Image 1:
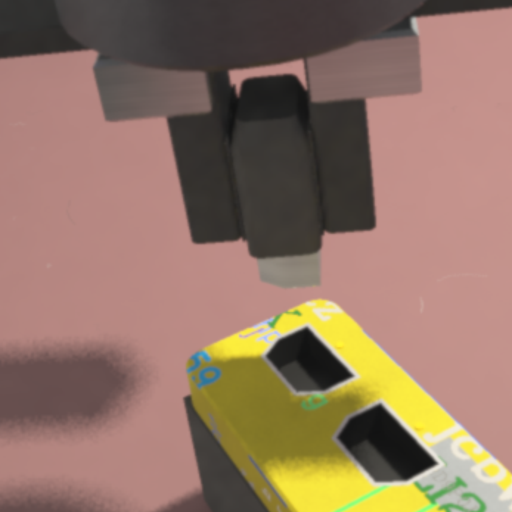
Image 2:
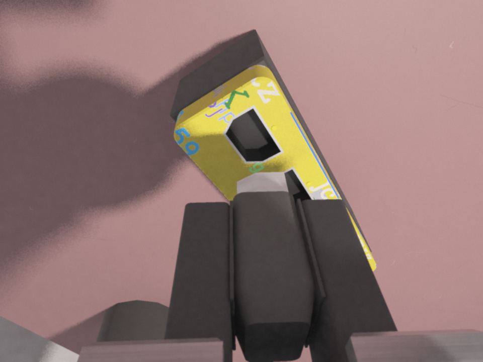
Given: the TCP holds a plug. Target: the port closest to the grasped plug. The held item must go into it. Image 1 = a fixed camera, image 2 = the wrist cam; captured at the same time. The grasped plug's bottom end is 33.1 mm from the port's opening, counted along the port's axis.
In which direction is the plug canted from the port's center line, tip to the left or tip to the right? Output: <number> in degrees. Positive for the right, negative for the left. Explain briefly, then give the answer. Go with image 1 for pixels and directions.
Tip at (291, 258)
30 mm back along its center line: (275, 148)
If it were straight, that would be at (277, 147)
The difference has a component of 2.5 px to the left
At about 4.65 px/mm, that's 2.5 / 4.65 = 0.5 mm
Its back end leans asin(0.5 / 30) = 1° that way, so its tip points to the right
Final answer: 1

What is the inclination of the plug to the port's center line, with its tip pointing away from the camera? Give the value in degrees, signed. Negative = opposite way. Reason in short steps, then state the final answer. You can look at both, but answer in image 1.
Tip at (291, 258)
30 mm back along its center line: (275, 148)
If it were straight, that would be at (277, 147)
The difference has a component of 0.5 px nearer to the camera
At about 2.38 px/mm, that's 0.5 / 2.38 = 0.2 mm
Its back end leans asin(0.2 / 30) = 0° that way
Final answer: 0

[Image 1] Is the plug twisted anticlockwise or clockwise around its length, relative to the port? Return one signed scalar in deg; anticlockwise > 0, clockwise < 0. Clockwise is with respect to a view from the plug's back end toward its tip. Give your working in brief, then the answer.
Across its tip, its midline runs from (262, 260) to (321, 256)
Matched to the port, that would run from (265, 270) to (316, 247)
So it's rolled about 31° clockwise
Final answer: -31
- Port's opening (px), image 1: (305, 362)
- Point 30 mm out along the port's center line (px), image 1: (294, 265)
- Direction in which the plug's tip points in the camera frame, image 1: [0.13, 0.83, 0.54]
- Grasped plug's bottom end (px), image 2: (259, 199)
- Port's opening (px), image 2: (251, 139)
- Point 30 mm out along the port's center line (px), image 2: (258, 189)
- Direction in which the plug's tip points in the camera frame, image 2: [-0.03, -0.64, 0.76]
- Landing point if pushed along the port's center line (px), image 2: (251, 142)
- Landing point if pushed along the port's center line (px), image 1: (304, 365)

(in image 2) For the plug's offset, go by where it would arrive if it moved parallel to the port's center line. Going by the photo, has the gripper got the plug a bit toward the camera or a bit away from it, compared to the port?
A bit away from the camera, 1.3 mm.

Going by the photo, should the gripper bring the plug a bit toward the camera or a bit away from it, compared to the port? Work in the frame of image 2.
A bit toward the camera, 1.3 mm.
